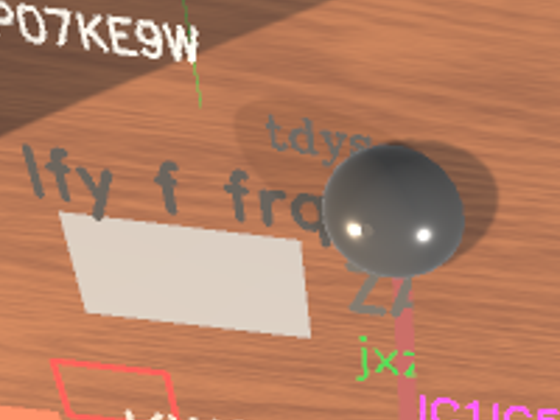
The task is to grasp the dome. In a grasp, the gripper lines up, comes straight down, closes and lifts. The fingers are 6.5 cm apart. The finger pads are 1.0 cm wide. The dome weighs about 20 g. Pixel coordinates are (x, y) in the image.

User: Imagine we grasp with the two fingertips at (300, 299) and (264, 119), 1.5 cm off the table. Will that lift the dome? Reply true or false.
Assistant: false
